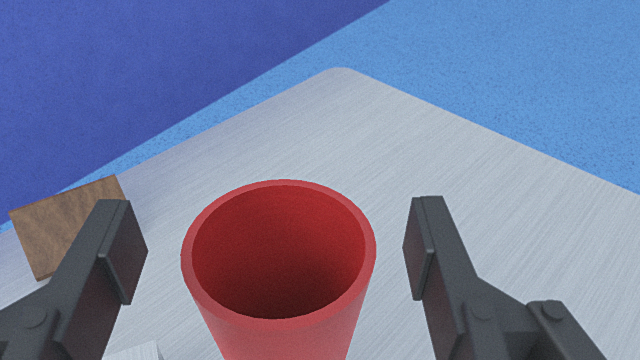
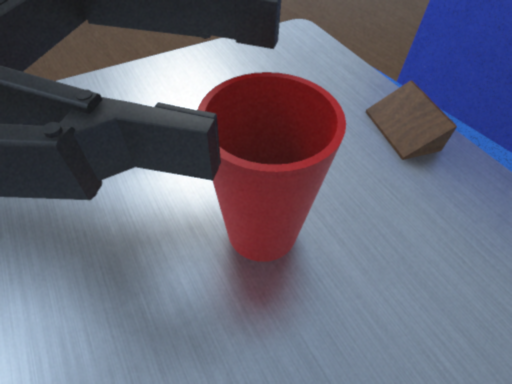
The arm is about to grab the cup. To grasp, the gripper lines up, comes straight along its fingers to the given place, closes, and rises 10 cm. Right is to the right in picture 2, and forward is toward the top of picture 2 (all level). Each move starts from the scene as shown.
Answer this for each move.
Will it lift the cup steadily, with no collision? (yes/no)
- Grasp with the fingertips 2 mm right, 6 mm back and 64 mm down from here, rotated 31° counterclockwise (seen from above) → yes
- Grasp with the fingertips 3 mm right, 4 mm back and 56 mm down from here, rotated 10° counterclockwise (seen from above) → yes
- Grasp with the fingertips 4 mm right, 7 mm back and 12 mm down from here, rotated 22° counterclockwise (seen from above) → yes
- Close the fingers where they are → no
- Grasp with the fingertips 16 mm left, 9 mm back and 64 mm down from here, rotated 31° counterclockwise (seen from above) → no
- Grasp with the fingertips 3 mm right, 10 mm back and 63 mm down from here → yes
